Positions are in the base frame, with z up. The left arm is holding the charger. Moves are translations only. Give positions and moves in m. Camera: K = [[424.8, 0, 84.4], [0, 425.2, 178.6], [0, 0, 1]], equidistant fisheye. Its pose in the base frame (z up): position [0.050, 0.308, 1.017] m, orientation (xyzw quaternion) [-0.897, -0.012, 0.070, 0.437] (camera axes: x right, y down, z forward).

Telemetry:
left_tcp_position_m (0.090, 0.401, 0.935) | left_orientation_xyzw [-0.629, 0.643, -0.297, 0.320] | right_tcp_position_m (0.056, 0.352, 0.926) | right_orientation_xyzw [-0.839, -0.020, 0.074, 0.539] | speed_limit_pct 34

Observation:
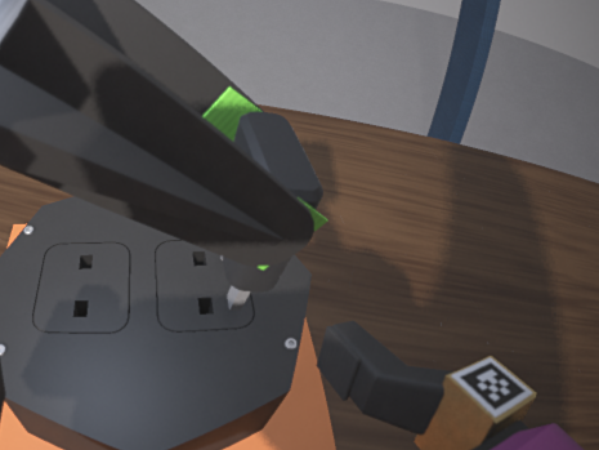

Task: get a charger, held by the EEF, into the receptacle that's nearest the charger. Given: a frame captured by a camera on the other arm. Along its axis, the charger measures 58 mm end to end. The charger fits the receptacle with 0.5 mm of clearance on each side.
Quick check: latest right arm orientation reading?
[-0.839, -0.020, 0.074, 0.539]

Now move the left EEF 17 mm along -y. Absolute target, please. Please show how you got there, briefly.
Now at (0.090, 0.401, 0.935)
Move by (0.000, -0.017, 0.000)
x: 0.090 + 0.000 = 0.090
y: 0.401 - 0.017 = 0.384
z: 0.935 + 0.000 = 0.935
Answer: (0.090, 0.384, 0.935)

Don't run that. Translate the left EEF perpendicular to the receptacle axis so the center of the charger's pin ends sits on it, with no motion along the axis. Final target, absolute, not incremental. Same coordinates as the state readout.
(0.080, 0.402, 0.935)
